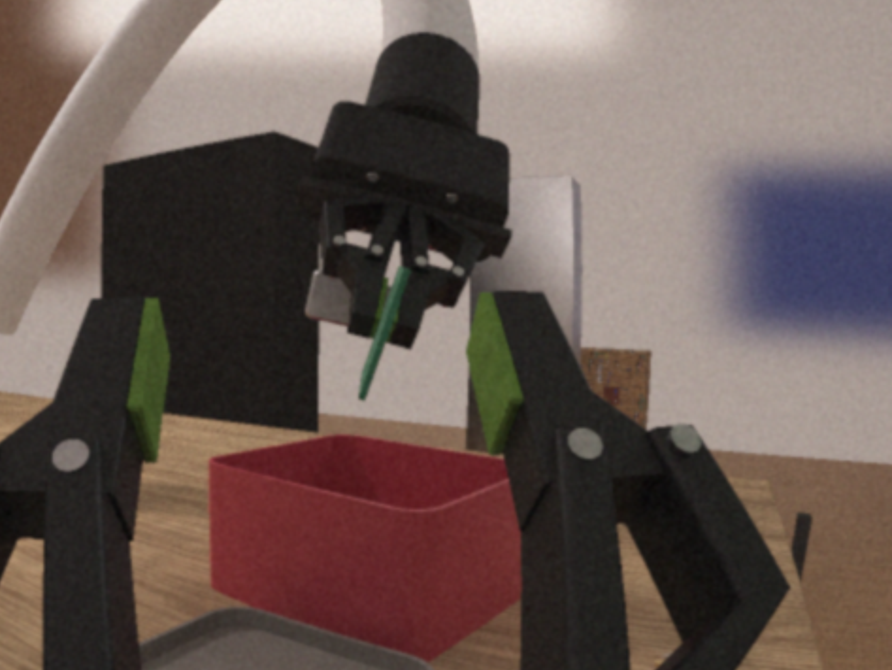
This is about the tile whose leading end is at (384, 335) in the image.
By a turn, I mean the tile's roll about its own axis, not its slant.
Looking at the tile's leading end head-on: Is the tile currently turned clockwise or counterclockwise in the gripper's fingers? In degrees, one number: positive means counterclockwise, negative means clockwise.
-5
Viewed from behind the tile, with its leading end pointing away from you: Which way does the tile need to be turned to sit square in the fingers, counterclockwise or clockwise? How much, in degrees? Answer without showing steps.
Clockwise, 5°
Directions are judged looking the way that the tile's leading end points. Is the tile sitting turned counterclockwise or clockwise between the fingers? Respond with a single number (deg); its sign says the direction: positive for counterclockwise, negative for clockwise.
5
